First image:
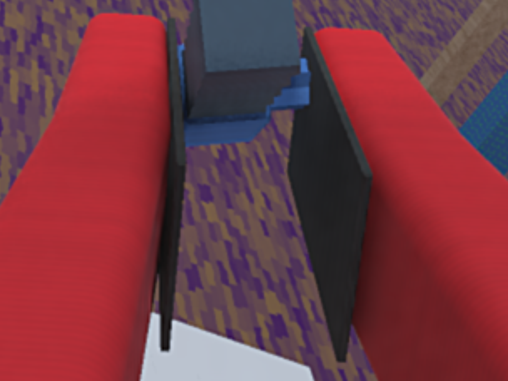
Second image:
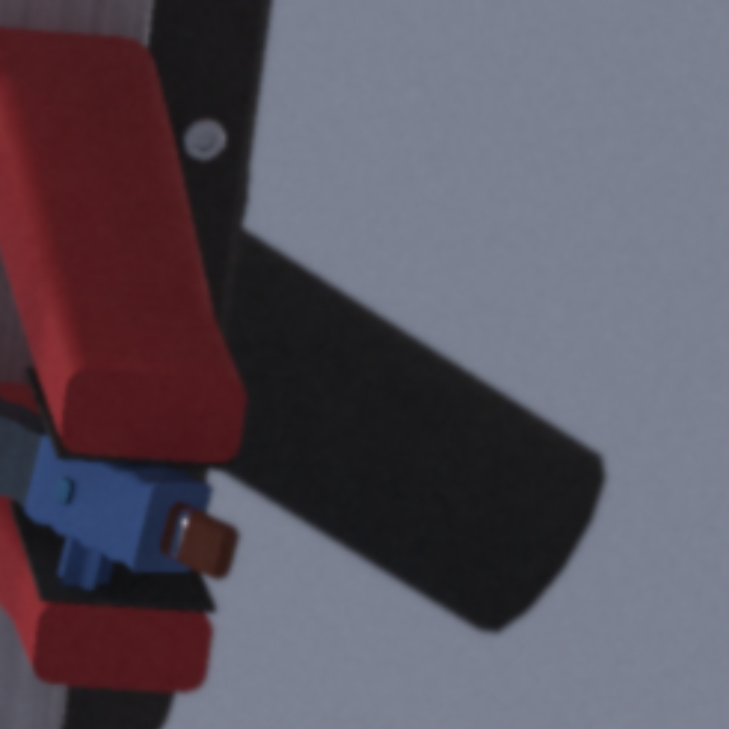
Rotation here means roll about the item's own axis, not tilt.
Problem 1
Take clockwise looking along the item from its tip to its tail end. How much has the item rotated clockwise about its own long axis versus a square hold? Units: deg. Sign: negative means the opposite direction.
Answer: +8

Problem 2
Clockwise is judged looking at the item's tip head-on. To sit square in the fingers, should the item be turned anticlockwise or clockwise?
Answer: anticlockwise
